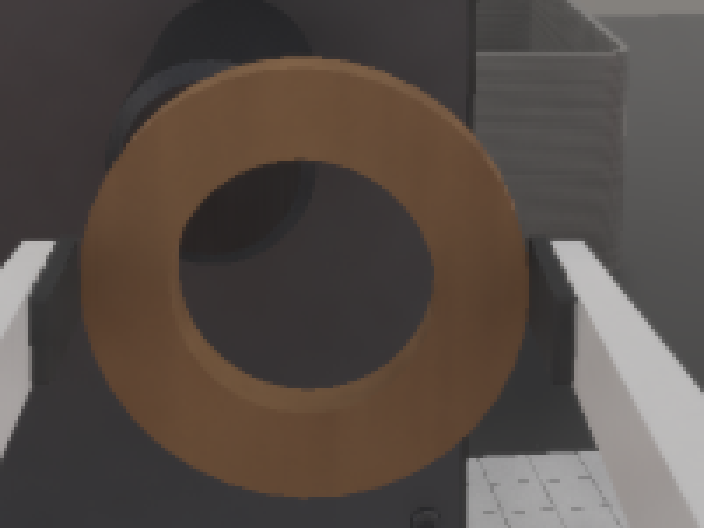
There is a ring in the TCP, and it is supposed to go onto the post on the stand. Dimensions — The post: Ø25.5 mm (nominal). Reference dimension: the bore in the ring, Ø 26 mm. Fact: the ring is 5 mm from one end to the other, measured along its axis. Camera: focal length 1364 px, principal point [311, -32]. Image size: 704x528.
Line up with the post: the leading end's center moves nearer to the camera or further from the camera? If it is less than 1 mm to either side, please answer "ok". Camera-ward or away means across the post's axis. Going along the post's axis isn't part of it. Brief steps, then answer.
Leading end at [305, 268], post at [210, 168]
Gap along the axis ≈ 24.6 mm
Pushed straight on, it lands at [306, 191]
Its miss has a component of 11.3 px further from the camera
Scale that way ≈ 8.09 px/mm
Offset = 11.3 / 8.09 = 1.4 mm
Final answer: nearer
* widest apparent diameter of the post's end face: 181 px
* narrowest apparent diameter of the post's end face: 173 px
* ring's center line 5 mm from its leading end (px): [302, 287]
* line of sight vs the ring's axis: 22°
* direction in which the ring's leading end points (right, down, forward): [0.06, -0.15, 0.99]
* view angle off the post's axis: 18°
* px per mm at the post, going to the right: 8.4
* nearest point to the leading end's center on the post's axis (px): [192, 241]
